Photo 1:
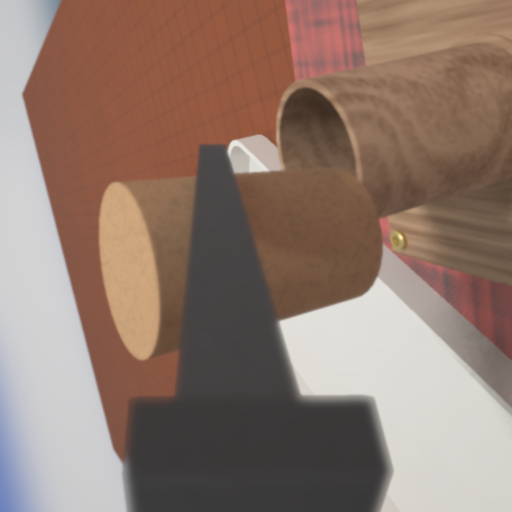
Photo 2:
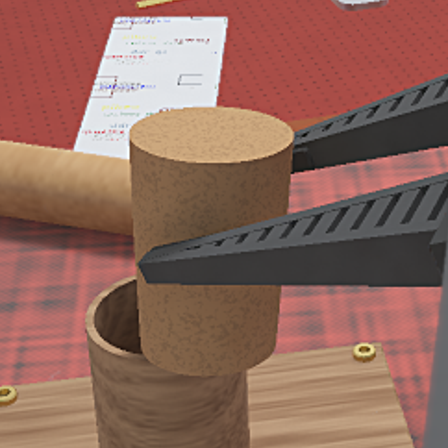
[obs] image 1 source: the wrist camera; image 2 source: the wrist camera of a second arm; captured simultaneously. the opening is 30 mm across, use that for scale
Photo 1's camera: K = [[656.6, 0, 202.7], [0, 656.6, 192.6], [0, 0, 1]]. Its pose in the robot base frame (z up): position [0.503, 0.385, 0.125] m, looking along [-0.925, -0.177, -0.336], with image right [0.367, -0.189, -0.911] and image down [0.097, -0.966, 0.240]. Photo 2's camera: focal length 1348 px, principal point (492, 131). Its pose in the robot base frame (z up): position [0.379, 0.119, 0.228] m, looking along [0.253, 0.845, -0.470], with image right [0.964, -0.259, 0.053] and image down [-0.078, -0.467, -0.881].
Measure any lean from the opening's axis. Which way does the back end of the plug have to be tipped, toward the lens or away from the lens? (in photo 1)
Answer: Away from the lens
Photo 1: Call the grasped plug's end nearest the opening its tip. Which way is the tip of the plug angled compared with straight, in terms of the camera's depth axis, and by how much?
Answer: Away from the camera, 6°
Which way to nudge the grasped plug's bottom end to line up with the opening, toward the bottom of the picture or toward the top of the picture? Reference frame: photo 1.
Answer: up
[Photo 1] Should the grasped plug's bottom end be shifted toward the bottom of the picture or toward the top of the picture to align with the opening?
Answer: up
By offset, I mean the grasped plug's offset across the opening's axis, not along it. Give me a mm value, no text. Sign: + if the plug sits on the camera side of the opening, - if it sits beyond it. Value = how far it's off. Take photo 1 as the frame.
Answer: 4
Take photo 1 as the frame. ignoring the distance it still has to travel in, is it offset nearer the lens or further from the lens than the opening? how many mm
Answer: nearer the lens, 4 mm
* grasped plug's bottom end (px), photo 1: (338, 232)
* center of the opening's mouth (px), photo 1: (314, 156)
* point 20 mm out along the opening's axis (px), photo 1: (230, 178)
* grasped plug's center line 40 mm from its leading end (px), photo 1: (156, 265)
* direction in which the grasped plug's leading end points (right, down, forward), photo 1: [0.90, -0.12, 0.42]
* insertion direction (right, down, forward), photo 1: [0.91, -0.24, 0.34]
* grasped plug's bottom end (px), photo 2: (209, 342)
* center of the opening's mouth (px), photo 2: (165, 312)
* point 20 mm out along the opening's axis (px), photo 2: (160, 233)
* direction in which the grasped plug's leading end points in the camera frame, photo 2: [-0.08, 0.94, 0.34]
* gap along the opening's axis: 2 mm
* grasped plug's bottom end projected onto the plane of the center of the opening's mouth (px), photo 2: (209, 350)
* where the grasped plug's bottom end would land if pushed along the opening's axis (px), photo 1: (346, 230)
